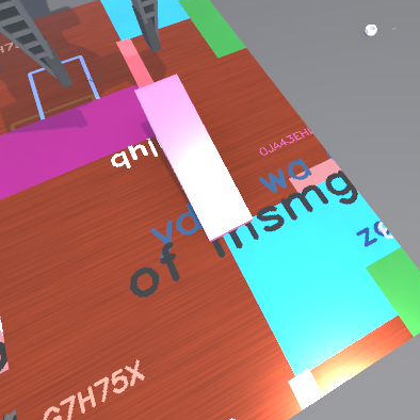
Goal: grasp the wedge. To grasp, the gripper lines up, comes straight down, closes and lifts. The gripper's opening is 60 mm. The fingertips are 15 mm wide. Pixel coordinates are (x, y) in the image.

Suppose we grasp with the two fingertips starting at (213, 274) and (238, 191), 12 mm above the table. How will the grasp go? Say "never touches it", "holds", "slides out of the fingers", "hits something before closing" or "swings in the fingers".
hits something before closing
